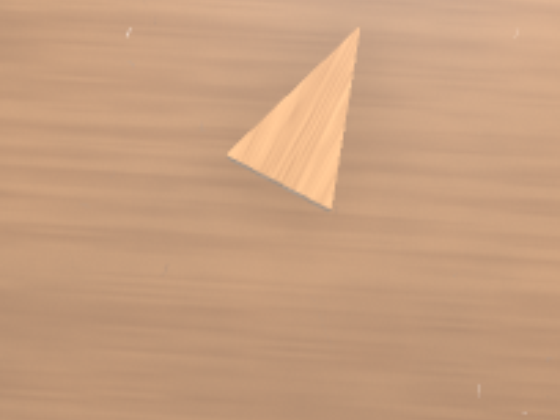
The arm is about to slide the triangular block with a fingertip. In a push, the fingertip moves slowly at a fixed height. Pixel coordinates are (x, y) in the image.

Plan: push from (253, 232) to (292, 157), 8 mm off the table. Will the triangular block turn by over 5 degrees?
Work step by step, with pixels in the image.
In the image, it goes mostly up.
The center of mass is at (305, 131).
The push's line passes through the center of mass.
Pushing up, through the center of mass, slides it with almost no turn.
Answer: No
